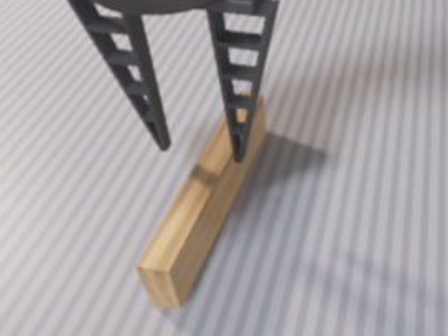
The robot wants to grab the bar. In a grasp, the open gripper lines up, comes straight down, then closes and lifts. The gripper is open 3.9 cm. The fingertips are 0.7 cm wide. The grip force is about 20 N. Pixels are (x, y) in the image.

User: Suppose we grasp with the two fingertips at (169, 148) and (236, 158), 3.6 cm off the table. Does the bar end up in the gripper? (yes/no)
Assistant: no
